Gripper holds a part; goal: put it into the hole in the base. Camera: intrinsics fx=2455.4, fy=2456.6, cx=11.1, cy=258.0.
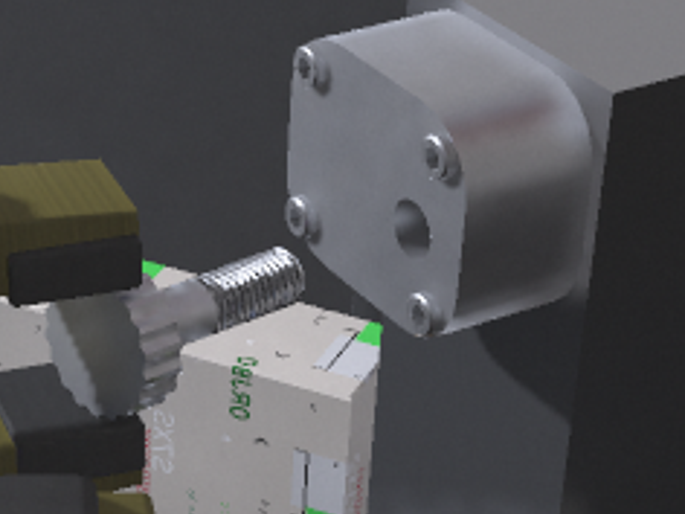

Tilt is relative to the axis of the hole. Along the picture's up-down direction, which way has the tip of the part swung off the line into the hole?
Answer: Upward
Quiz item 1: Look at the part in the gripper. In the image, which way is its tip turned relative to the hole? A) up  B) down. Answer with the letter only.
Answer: A
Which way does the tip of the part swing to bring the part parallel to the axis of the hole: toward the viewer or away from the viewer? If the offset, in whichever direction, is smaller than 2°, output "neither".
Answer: Toward
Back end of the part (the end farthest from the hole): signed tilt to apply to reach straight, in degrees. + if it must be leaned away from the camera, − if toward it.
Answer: 13°
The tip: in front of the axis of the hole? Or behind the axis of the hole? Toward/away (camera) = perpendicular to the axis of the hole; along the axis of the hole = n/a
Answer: Behind
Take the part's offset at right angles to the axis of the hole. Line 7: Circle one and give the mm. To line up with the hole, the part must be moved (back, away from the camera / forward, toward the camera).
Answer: Forward, toward the camera, 3.6 mm
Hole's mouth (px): [411, 229]
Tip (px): [284, 276]
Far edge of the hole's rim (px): [395, 234]
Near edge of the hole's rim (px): [428, 225]
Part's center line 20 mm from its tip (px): [173, 316]
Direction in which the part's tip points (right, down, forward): [0.77, -0.26, 0.58]
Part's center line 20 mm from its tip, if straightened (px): [153, 312]
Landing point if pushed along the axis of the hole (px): [400, 243]
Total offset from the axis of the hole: 3.8 mm
